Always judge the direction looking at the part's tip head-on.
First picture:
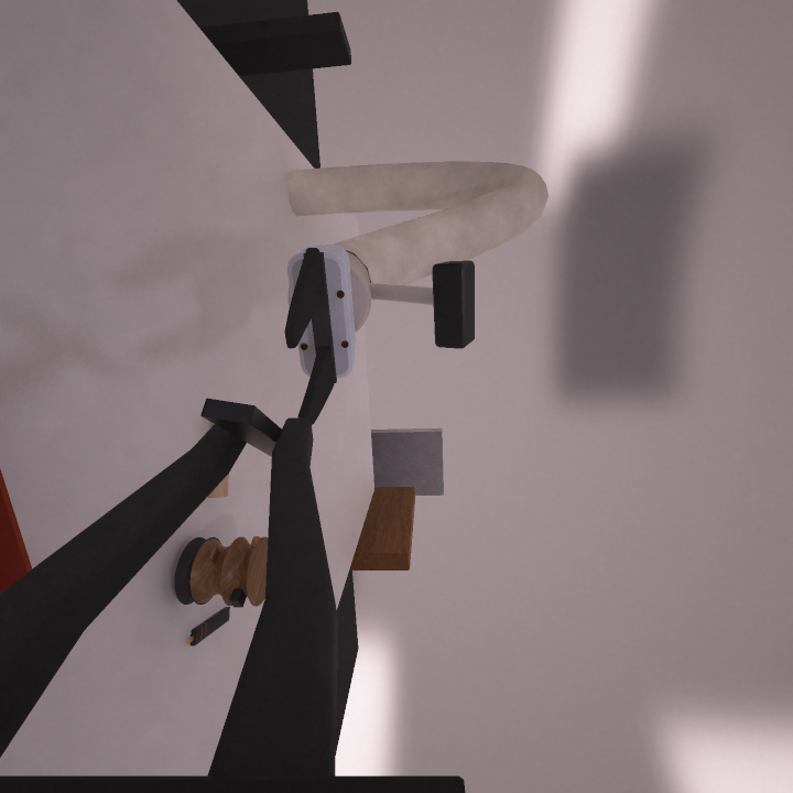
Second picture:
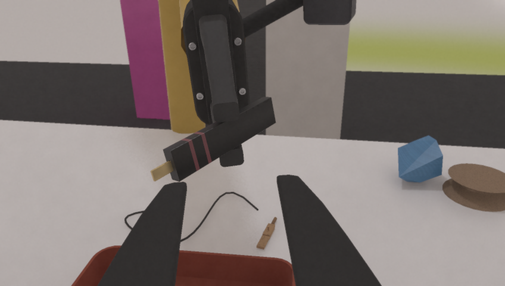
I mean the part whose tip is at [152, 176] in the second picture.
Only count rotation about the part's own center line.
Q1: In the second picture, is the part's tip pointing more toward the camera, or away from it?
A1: Toward

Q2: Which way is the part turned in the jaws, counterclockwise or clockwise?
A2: Counterclockwise
